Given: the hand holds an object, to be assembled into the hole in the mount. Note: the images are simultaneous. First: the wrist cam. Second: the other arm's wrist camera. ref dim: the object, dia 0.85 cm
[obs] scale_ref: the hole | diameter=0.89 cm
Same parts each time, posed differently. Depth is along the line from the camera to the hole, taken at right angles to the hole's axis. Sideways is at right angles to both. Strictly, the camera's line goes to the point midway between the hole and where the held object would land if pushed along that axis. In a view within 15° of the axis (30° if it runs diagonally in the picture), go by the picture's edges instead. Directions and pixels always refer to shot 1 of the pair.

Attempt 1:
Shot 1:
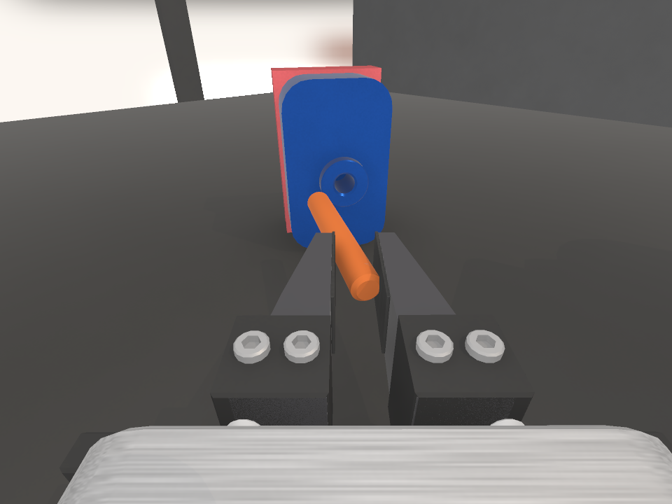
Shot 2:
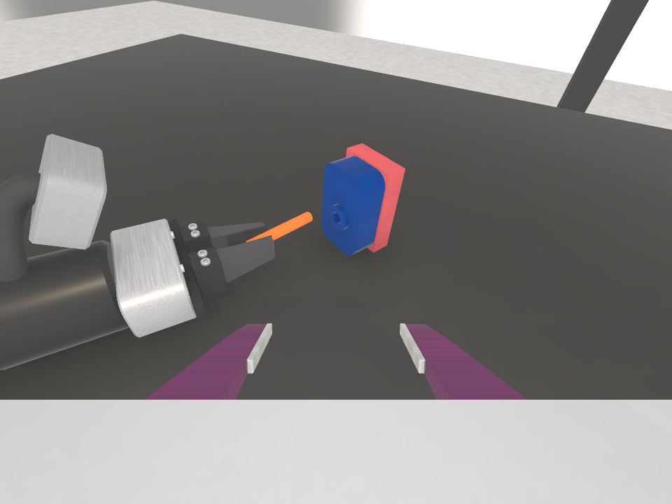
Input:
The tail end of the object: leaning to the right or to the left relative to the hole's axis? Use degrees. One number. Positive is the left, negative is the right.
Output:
-4
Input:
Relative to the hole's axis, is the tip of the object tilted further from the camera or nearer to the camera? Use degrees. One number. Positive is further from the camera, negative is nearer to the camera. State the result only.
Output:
-2
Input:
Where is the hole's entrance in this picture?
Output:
(345, 184)
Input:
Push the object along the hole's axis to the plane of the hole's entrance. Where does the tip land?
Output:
(312, 187)
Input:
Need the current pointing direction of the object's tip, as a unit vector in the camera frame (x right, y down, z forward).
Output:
[-0.26, -0.50, 0.82]

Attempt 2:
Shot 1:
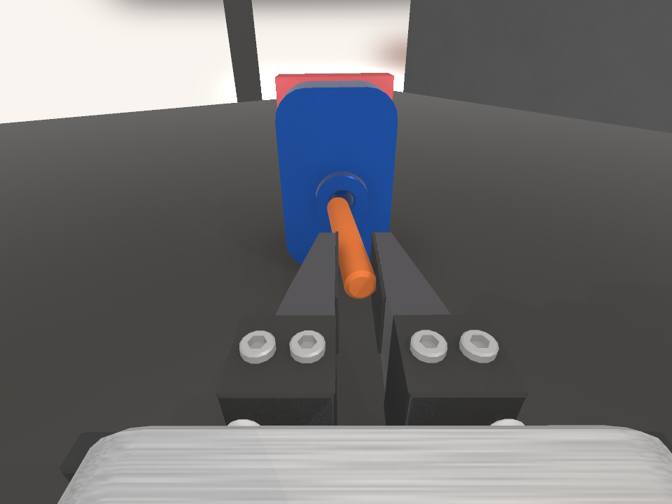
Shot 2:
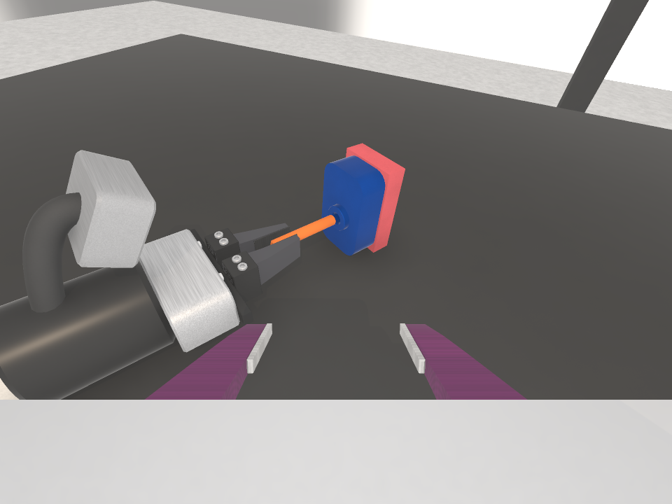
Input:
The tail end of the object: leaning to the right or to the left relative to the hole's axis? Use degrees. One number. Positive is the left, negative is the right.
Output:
-4
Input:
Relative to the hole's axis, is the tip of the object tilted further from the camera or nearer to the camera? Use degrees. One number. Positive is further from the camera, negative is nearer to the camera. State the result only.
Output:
3
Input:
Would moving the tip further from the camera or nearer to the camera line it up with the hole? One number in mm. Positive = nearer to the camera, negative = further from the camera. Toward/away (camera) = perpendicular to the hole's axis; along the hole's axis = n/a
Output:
1.3
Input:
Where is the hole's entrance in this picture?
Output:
(342, 201)
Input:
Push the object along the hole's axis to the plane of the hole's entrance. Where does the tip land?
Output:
(337, 205)
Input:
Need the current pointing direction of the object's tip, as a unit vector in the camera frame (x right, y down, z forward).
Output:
[-0.10, -0.46, 0.88]

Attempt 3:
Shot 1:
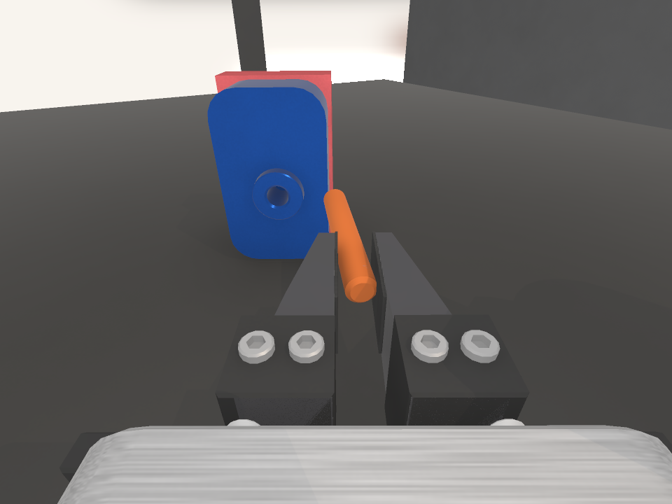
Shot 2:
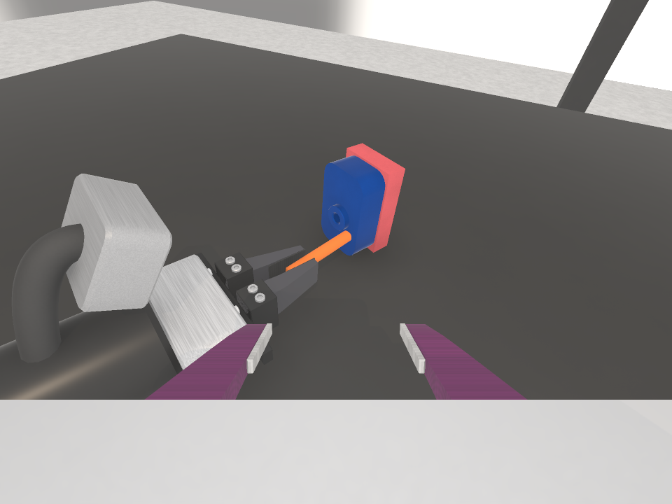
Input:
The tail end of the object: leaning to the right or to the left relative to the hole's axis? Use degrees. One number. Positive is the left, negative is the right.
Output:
-7
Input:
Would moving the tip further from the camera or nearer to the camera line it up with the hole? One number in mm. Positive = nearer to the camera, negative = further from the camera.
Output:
-8.0
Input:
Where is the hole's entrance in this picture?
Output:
(277, 197)
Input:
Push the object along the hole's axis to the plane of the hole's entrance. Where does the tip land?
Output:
(334, 190)
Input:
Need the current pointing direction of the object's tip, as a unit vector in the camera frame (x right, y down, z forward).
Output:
[-0.13, -0.53, 0.84]

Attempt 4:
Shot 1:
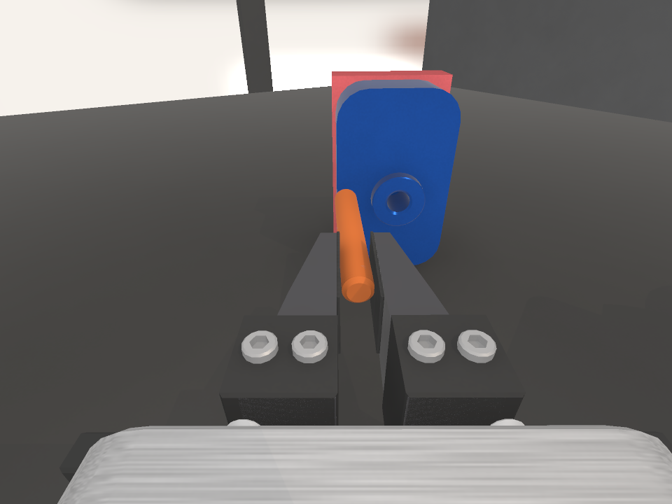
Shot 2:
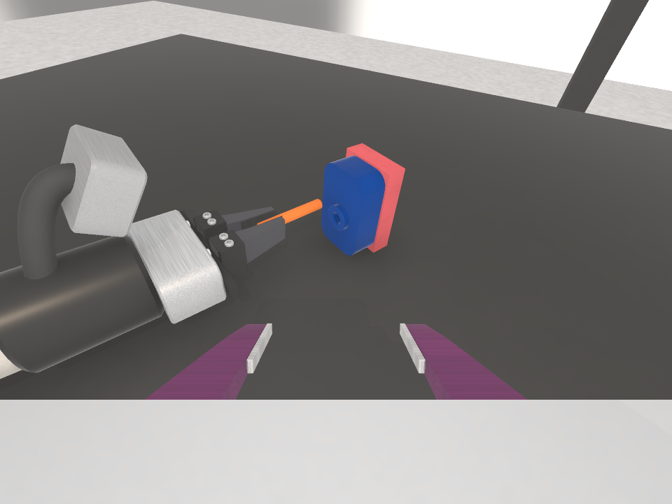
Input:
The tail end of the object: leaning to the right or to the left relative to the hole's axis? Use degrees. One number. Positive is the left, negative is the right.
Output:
-1
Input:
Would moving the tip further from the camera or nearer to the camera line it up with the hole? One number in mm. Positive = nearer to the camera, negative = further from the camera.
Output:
-7.6
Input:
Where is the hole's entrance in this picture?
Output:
(398, 202)
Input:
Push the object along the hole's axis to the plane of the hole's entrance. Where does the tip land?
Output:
(345, 197)
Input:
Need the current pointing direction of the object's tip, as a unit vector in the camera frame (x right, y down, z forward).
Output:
[-0.03, -0.54, 0.84]

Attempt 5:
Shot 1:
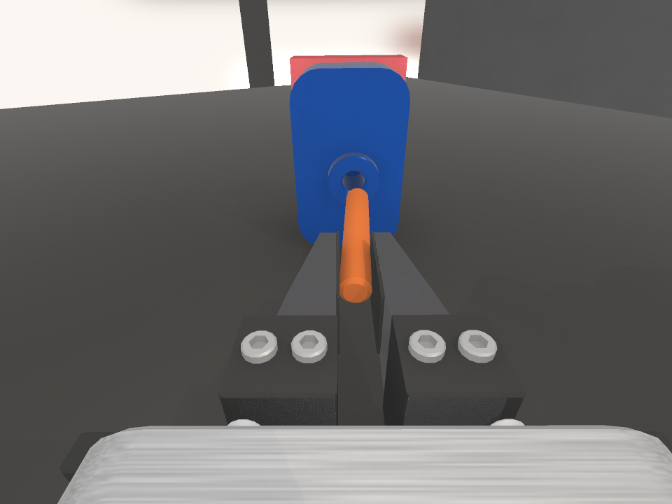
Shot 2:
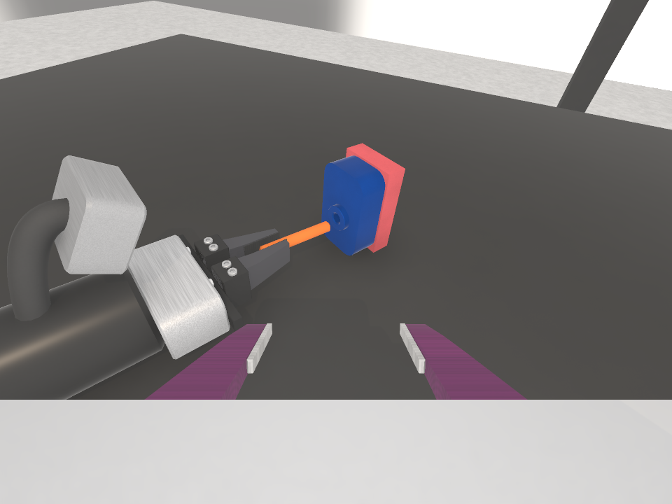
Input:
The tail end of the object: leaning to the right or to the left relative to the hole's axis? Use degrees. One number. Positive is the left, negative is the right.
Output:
3
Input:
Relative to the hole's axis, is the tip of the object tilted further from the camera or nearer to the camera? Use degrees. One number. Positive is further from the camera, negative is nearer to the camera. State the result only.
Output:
0
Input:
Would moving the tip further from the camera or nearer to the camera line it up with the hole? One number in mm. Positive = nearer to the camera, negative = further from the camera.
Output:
3.0
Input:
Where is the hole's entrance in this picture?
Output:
(353, 182)
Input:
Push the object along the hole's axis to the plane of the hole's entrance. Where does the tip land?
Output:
(356, 188)
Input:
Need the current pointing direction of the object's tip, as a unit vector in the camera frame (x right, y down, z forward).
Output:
[0.06, -0.54, 0.84]
